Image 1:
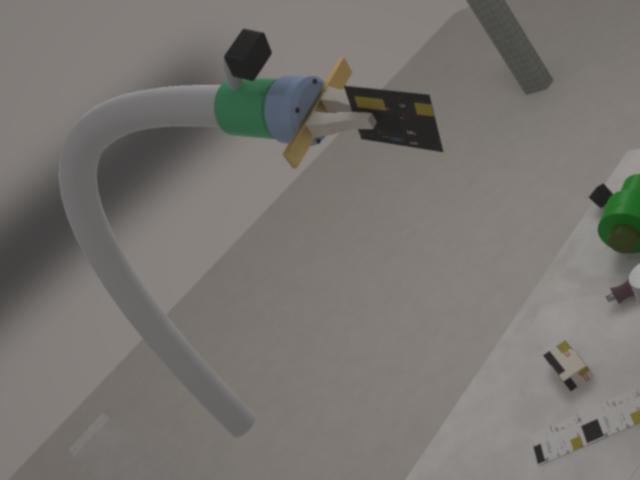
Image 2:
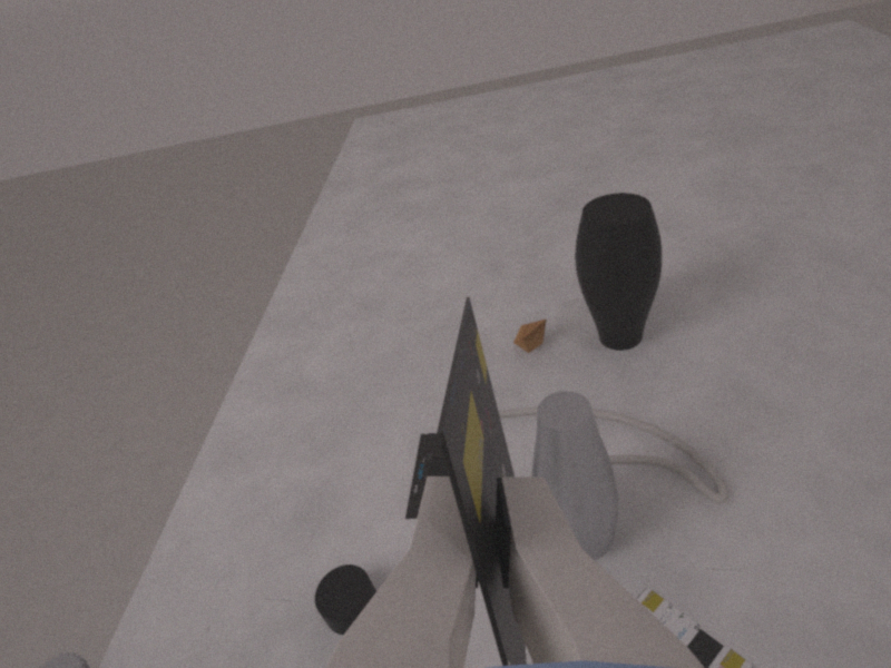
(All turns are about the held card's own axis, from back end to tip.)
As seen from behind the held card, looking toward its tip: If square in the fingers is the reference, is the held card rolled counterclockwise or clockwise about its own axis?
Counterclockwise
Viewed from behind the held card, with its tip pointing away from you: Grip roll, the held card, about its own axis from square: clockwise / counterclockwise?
Counterclockwise
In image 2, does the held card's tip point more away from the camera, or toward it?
Away
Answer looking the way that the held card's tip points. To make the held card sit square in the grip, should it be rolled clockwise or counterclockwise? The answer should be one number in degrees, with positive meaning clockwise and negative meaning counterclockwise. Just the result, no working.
15.1
